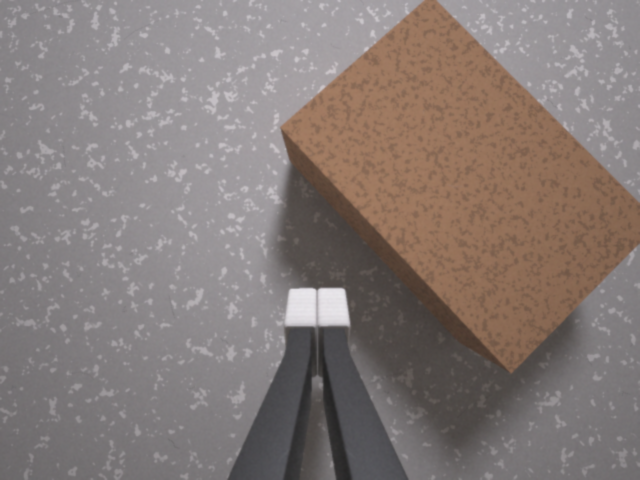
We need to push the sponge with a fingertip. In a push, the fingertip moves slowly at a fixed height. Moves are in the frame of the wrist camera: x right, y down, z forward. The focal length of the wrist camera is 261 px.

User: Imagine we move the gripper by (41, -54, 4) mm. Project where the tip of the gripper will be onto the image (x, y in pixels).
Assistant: (432, 160)

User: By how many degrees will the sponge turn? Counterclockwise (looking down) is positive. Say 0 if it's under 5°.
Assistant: -25
